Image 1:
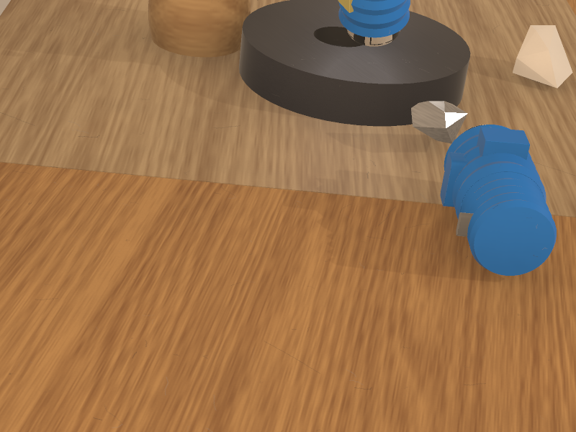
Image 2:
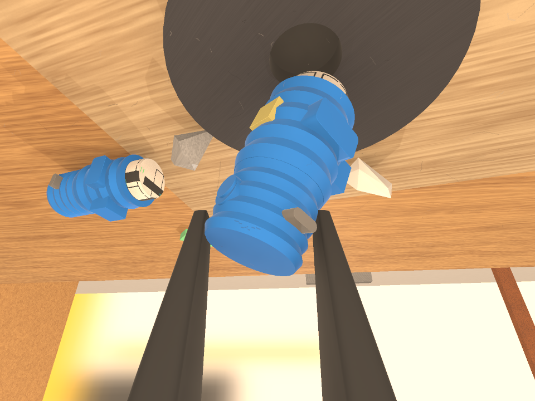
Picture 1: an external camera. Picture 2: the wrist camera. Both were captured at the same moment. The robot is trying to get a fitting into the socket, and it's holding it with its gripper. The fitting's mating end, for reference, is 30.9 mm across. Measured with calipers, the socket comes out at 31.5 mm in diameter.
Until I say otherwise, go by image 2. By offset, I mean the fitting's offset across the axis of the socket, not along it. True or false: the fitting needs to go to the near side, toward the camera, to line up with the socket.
True
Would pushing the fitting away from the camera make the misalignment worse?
Yes
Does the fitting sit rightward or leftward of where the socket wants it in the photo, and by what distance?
Rightward, 3.0 mm
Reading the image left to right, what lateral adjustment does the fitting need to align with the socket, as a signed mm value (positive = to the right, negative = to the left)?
-3.0 mm
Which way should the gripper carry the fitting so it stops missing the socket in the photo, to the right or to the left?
It should carry it to the left.
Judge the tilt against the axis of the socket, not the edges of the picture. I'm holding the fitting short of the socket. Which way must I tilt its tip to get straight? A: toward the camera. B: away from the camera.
A
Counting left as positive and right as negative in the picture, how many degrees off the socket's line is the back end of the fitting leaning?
21°
